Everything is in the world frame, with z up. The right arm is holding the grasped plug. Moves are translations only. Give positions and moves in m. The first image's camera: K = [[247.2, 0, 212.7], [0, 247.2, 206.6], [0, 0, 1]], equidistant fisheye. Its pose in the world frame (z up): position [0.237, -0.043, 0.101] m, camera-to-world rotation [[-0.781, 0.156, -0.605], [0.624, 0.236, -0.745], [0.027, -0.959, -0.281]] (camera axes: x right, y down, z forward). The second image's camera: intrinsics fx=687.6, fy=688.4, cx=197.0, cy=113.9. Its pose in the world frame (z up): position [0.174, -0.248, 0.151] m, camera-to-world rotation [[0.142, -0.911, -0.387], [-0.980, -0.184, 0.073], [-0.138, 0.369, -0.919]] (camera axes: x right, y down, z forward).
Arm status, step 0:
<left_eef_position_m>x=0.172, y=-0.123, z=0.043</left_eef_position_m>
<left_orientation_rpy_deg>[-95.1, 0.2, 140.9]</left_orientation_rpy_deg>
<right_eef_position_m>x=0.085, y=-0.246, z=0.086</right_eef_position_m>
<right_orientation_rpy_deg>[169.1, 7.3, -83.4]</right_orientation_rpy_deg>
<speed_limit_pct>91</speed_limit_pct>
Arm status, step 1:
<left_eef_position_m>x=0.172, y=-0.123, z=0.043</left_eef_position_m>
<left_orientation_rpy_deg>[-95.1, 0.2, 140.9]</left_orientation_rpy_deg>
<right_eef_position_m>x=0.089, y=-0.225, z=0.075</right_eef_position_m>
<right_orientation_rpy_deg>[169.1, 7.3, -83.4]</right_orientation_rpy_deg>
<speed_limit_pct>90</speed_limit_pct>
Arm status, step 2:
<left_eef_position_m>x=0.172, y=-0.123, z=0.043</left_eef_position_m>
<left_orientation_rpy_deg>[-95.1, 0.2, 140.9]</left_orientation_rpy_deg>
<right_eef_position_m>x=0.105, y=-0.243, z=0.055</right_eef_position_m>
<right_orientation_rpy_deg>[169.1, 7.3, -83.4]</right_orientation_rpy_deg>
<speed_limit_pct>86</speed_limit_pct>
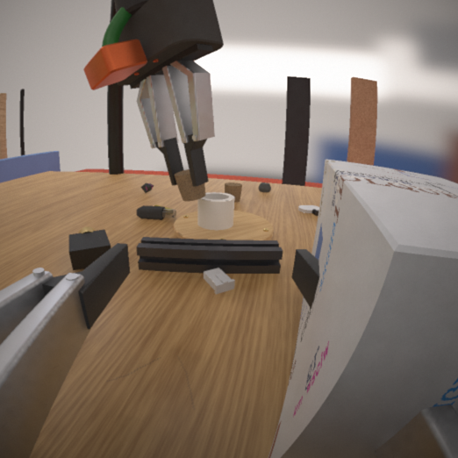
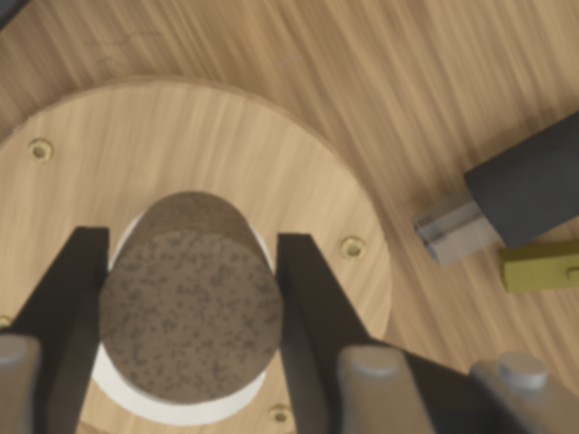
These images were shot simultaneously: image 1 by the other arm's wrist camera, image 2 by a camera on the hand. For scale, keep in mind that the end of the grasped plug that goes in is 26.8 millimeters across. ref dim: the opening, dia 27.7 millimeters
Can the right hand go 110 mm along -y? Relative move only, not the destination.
x=0.000, y=-0.110, z=0.000
